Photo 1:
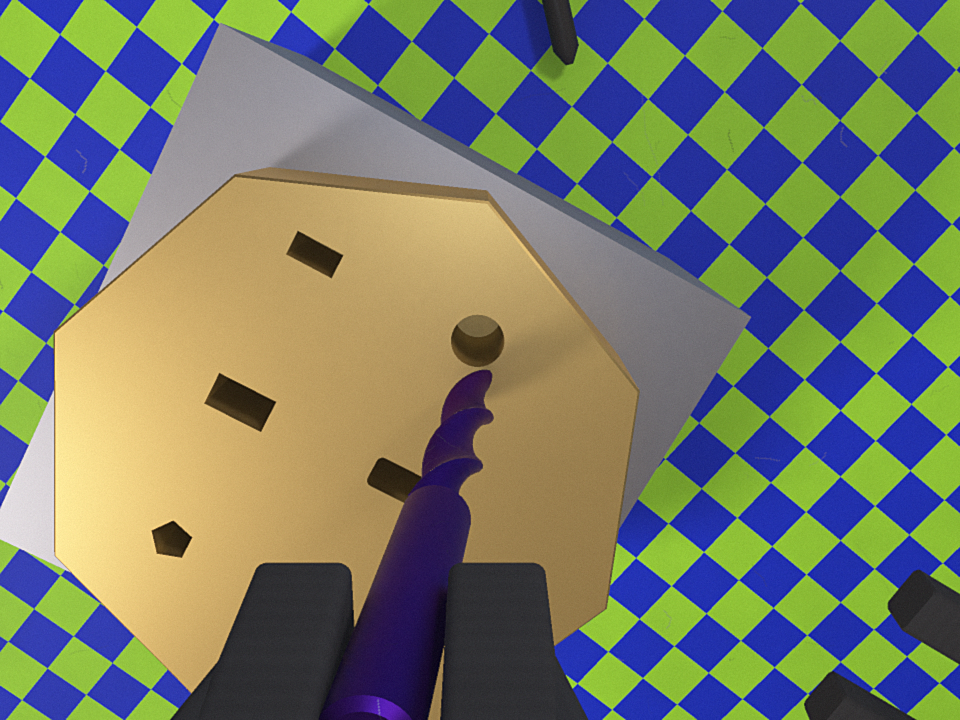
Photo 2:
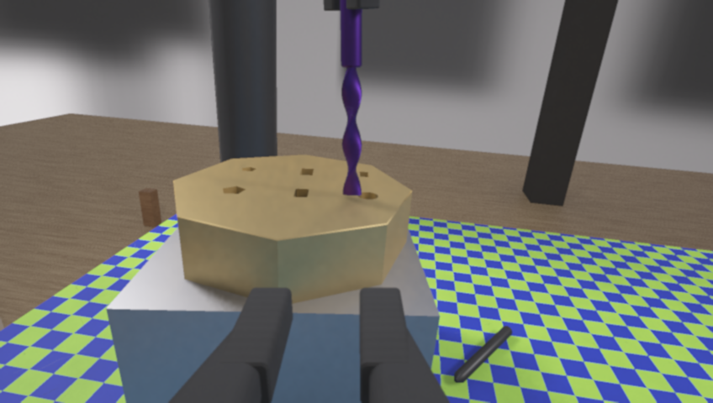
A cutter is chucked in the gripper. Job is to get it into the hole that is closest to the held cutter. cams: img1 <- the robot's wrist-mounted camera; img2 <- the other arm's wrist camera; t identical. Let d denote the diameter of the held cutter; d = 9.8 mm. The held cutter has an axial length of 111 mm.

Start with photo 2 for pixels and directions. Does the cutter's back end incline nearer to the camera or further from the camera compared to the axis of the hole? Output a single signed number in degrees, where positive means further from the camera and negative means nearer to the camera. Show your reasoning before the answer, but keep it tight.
If it were straight, the cutter would be seen about 69° from end-on
It's seen about 73° from end-on
Its back end leans 73 - 69 = 4° further from the camera, so its leading end points nearer to the camera
Answer: 4
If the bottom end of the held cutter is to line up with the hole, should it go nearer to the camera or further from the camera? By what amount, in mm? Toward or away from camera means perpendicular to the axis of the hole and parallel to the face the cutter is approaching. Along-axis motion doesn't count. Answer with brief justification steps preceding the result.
Photo 2: leading end at (352, 194), hole at (367, 195)
Photo 1: leading end at (475, 388), hole at (477, 341)
Let g be the gap along the axis, d the offset away from photo 2's camera, and s the offset to the right in photo 2
s ≈ -8.2 mm
In photo 2 it looks 0.0 mm out along the axis: 0.94 g + 0.35 d + 0.01 s = 0.0
In photo 1 it looks -0.3 mm across the axis (right is positive): -0.85 d + 0.53 s = -0.3
Solving: g = 1.9 mm, d = -4.8 mm
Answer: further, 4.8 mm
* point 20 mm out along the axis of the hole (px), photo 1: (477, 365)
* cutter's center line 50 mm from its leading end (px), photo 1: (446, 484)
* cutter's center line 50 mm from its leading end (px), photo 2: (351, 92)
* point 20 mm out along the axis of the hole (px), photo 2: (370, 158)
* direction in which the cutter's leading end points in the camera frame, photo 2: [0.00, 0.95, 0.31]
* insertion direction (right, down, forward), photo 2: [-0.06, 0.93, 0.37]
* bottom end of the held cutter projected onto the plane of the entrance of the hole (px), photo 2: (351, 197)
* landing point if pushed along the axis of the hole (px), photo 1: (475, 386)
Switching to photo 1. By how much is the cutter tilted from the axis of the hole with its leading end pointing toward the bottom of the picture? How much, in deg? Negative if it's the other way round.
-1
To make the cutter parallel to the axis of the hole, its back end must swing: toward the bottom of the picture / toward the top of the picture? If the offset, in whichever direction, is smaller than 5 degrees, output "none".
none
